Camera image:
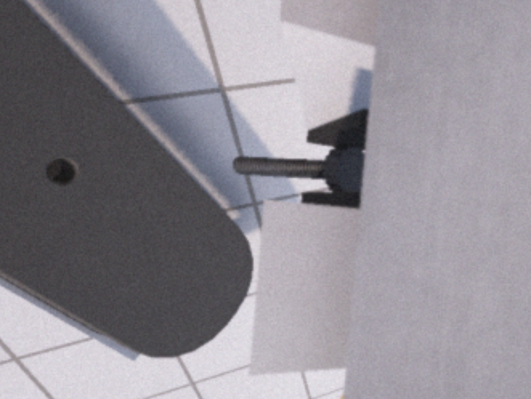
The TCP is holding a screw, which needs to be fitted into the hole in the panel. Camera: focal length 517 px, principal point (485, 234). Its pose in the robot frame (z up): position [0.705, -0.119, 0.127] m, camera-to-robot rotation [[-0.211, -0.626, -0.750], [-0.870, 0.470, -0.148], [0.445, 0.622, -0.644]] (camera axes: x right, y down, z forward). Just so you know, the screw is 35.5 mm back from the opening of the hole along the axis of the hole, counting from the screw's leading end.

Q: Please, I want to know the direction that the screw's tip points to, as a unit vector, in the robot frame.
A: [-0.09, 0.66, -0.74]
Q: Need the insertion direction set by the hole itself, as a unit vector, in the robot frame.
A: [-0.02, 0.61, -0.79]
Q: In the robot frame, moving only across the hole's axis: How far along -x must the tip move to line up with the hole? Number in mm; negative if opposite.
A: -2
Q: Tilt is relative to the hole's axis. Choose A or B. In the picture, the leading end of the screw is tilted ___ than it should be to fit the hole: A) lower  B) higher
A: A
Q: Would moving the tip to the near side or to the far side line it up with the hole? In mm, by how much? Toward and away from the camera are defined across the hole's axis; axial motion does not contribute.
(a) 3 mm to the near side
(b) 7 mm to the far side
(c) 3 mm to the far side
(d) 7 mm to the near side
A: d
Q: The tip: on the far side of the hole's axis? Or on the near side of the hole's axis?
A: far side
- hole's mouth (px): (62, 171)
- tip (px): (239, 165)
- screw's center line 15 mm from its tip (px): (308, 169)
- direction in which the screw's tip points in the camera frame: [-0.89, -0.10, 0.45]
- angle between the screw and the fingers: 30.5°
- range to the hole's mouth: 11.9 cm
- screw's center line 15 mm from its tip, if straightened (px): (307, 179)
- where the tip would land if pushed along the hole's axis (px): (114, 139)
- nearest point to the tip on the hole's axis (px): (187, 205)
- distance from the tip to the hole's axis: 10 mm
